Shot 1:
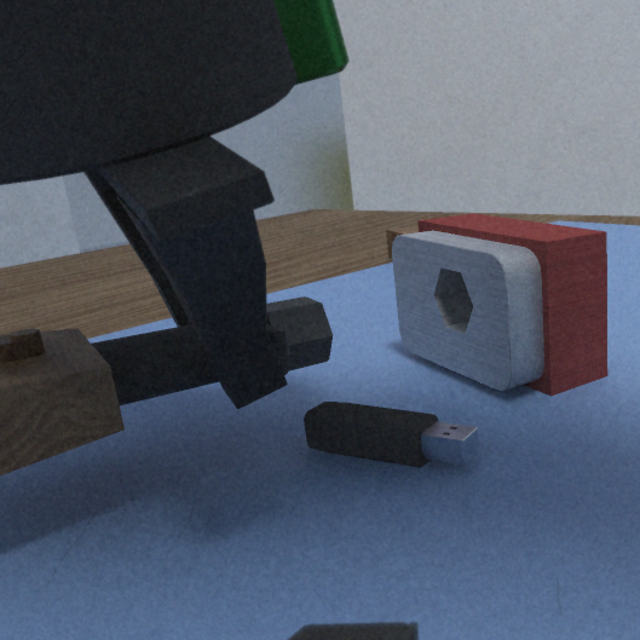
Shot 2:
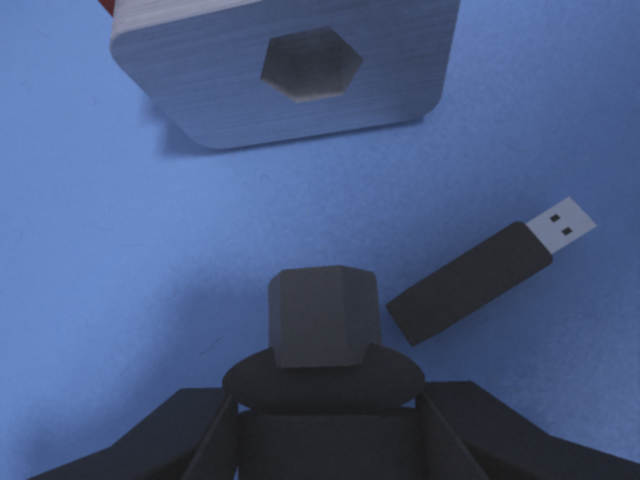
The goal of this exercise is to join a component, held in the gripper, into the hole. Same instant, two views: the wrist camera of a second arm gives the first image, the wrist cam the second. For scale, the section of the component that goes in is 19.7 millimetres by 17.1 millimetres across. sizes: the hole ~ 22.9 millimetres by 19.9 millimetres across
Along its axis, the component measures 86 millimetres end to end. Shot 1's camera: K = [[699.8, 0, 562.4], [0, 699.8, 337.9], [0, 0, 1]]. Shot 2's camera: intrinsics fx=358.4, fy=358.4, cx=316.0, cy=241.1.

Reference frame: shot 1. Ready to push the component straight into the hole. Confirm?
Yes. It's lined up and straight, so guide it straight in.
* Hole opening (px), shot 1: (452, 300)
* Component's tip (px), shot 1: (318, 328)
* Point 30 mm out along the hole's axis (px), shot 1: (367, 318)
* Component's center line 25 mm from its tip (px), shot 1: (225, 348)
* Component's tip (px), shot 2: (320, 275)
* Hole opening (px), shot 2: (310, 69)
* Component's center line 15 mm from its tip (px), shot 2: (324, 363)
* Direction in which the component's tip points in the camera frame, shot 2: [-0.04, -0.96, 0.27]
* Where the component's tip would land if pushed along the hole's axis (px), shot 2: (310, 68)
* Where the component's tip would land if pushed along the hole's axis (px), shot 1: (453, 299)
